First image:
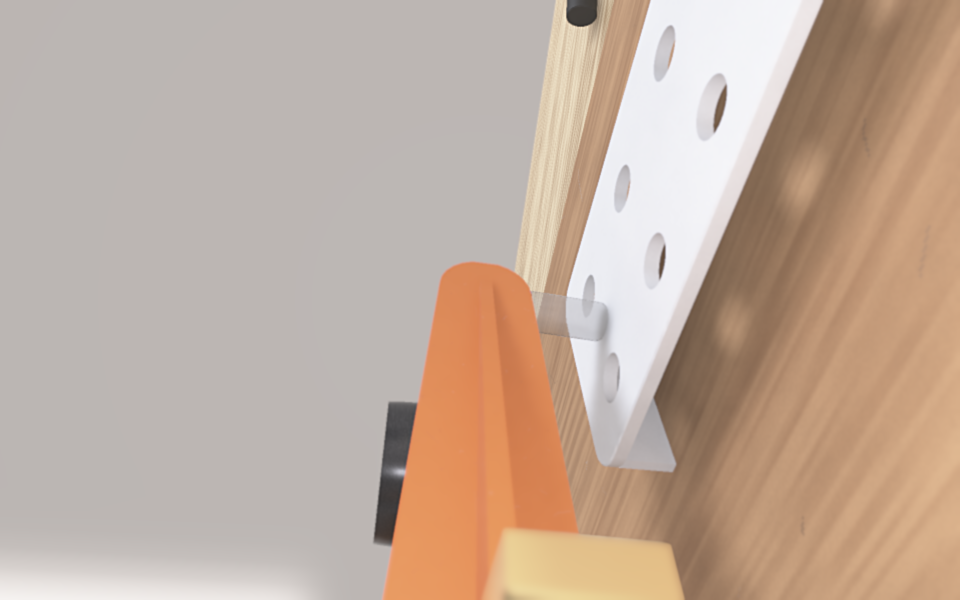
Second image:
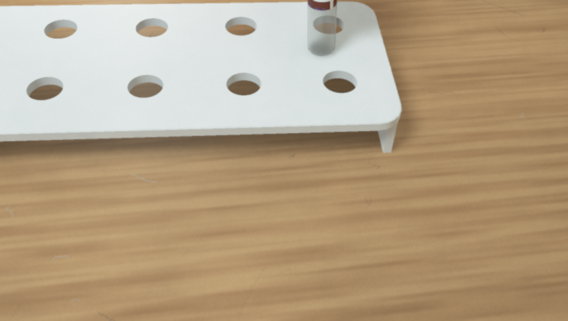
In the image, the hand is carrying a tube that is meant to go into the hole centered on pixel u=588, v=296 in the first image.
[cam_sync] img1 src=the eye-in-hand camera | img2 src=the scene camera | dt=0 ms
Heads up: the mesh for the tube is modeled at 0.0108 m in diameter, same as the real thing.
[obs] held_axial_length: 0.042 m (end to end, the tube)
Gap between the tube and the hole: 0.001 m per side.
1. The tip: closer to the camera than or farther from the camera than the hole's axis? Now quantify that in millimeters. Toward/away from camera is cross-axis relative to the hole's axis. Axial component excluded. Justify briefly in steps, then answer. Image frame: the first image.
The first image: tip at (601, 322), hole at (588, 296)
The second image: tip at (321, 48), hole at (340, 81)
Let g be the gap along the axis, d the offset away from the first image's camera, and s the offset downward in the first image
s ≈ 7.0 mm
In the first image it looks -4.3 mm out along the axis: 0.96 g + 0.28 d = -4.3
In the second image it looks -8.8 mm across the axis (right is positive): 0.73 d + 0.68 s = -8.8
Solving: g = 0.9 mm, d = -18.6 mm
Answer: closer, 18.6 mm
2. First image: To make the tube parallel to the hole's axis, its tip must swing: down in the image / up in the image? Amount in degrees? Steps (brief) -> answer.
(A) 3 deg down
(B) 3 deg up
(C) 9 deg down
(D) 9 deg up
Tip at (601, 322)
10 mm back along its center line: (566, 316)
If it were straight, that would be at (565, 318)
The difference has a component of 1.7 px up in the image
At about 3.73 px/mm, that's 1.7 / 3.73 = 0.5 mm
Its tail end leans asin(0.5 / 10) = 3° that way, so its tip points down in the image
Answer: B
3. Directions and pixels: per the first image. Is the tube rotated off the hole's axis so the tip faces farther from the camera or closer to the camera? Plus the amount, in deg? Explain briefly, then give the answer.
If it were straight, the tube would be seen about 73° from end-on
It's seen about 71° from end-on
Its tail end leans 73 - 71 = 2° closer to the camera, so its tip points farther from the camera
Answer: farther, 2 deg
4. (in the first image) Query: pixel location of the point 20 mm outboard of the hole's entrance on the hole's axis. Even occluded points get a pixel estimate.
(522, 288)
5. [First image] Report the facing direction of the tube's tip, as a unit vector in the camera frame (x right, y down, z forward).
[0.98, 0.15, 0.15]
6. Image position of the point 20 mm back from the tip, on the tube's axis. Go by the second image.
(322, 4)
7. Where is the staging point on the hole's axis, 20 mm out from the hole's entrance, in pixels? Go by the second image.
(345, 37)
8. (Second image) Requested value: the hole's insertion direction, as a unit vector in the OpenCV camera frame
[-0.03, 0.68, 0.74]
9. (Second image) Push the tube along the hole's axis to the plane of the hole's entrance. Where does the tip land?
(321, 50)
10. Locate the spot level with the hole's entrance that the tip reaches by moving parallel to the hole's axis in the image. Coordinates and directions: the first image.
(604, 322)
